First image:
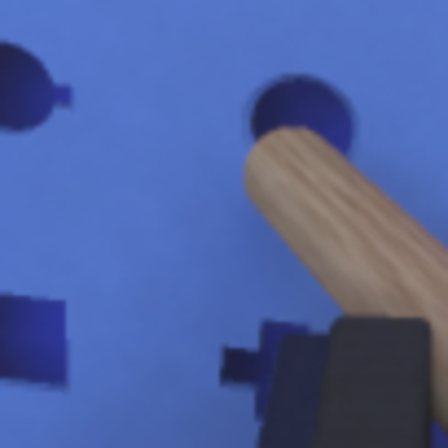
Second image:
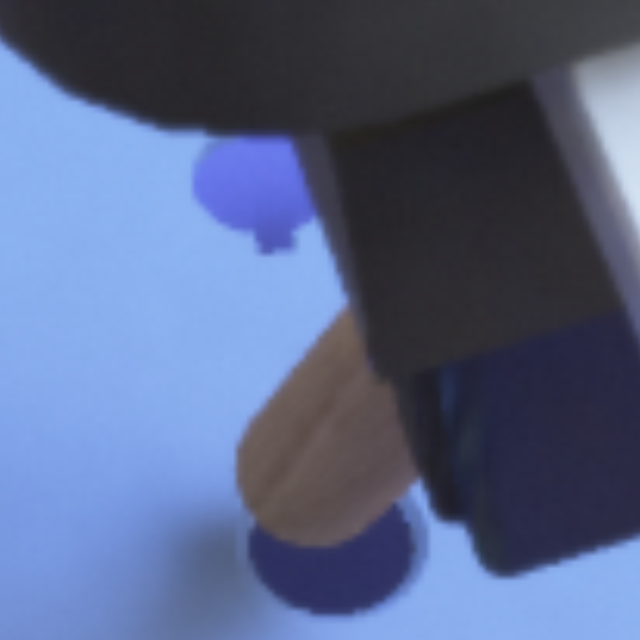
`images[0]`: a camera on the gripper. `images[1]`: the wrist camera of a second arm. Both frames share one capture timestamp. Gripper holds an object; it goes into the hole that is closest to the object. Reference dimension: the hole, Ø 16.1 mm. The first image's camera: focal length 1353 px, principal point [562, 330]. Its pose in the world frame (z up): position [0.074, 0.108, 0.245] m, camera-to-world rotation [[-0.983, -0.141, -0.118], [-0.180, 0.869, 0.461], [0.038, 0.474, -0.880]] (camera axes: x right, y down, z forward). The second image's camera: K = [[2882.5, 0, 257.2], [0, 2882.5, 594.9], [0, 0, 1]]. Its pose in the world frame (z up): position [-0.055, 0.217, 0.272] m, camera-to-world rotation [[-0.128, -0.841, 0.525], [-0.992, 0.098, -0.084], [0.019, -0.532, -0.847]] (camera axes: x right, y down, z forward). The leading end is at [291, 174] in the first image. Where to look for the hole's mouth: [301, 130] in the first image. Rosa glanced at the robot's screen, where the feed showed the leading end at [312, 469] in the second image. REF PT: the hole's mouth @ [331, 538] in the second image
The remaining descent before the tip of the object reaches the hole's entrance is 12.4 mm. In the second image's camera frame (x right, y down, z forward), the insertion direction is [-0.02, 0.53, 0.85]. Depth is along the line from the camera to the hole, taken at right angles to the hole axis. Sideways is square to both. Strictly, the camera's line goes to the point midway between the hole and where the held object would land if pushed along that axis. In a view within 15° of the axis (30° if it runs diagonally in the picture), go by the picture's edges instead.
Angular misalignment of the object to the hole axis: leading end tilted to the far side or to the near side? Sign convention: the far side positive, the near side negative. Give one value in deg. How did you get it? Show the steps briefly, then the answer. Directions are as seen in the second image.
Leading end at [312, 469]
30 mm back along its center line: [388, 390]
If it were straight, that would be at [324, 263]
The difference has a component of 103.2 px to the near side
At about 9.68 px/mm, that's 103.2 / 9.68 = 10.7 mm
Its rear end leans asin(10.7 / 30) = 21° that way, so its leading end points to the far side
Final answer: 21
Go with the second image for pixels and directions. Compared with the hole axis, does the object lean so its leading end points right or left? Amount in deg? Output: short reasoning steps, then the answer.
Leading end at [312, 469]
30 mm back along its center line: [388, 390]
If it were straight, that would be at [324, 263]
The difference has a component of 72.4 px right
At about 12.16 px/mm, that's 72.4 / 12.16 = 6.0 mm
Its rear end leans asin(6.0 / 30) = 12° that way, so its leading end points left
Final answer: left, 12 degrees
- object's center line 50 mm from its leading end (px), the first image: [405, 291]
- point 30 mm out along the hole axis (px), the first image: [272, 204]
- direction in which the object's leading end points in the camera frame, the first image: [-0.44, -0.38, 0.82]
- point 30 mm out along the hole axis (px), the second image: [346, 348]
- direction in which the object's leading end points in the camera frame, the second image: [-0.19, 0.17, 0.97]
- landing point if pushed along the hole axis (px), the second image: [307, 543]
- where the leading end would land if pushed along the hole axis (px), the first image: [301, 145]
